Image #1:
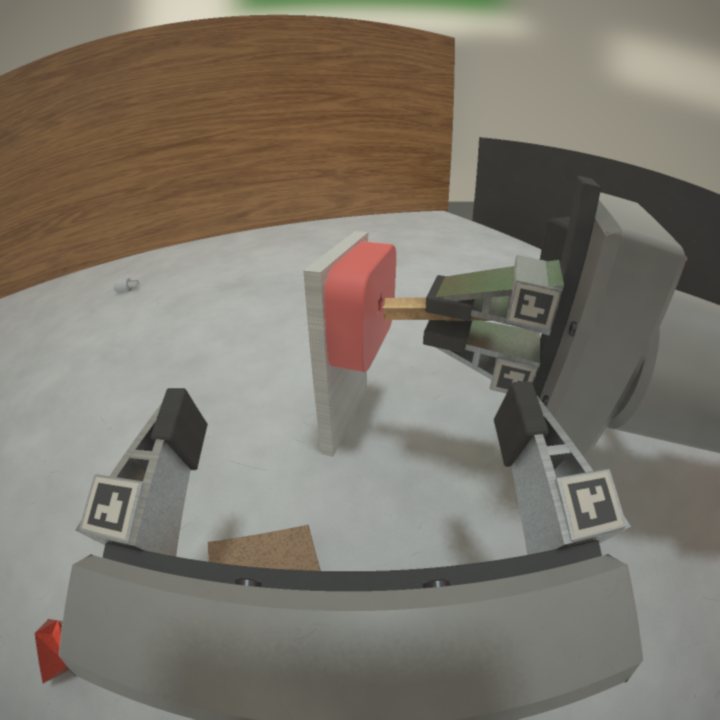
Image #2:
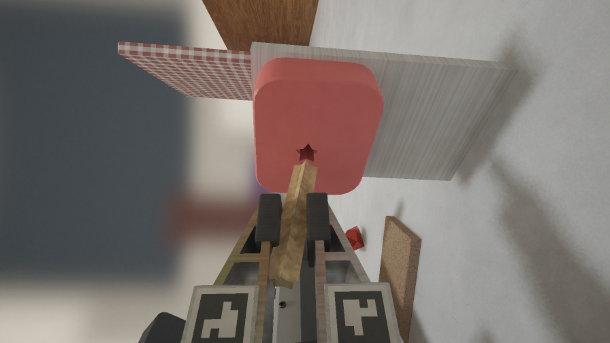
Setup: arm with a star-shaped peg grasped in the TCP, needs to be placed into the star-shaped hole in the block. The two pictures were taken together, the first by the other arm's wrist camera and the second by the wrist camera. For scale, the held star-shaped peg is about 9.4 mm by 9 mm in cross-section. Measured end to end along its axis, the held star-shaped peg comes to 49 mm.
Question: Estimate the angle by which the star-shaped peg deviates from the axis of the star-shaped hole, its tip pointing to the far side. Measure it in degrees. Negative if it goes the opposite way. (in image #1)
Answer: 4
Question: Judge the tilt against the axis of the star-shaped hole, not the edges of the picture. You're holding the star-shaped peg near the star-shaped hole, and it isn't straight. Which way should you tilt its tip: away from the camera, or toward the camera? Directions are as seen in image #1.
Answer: toward
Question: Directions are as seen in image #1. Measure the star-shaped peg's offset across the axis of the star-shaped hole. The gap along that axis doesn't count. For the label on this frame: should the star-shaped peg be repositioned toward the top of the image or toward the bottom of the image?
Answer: Top
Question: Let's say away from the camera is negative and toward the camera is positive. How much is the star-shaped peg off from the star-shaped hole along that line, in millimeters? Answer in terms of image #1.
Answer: +4.4 mm
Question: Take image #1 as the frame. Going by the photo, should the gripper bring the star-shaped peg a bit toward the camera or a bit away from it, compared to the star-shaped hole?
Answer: A bit away from the camera, 4.4 mm.
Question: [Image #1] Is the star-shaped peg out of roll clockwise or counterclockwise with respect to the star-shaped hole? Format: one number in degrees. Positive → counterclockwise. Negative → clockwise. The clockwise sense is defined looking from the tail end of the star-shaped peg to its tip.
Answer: 5
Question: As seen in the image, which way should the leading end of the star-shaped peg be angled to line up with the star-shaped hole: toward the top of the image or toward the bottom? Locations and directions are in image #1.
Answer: top
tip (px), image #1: [384, 309]
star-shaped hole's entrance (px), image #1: [380, 303]
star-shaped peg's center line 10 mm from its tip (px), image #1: [407, 309]
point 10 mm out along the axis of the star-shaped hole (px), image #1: [402, 306]
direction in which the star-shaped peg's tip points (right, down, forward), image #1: [-0.94, -0.03, 0.34]
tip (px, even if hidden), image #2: [306, 168]
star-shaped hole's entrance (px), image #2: [307, 153]
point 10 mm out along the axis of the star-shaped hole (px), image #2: [307, 170]
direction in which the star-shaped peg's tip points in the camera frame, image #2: [0.14, -0.67, 0.73]
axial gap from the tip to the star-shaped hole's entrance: 3.4 mm
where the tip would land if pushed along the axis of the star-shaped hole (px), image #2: [306, 162]
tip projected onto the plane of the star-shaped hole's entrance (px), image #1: [377, 308]
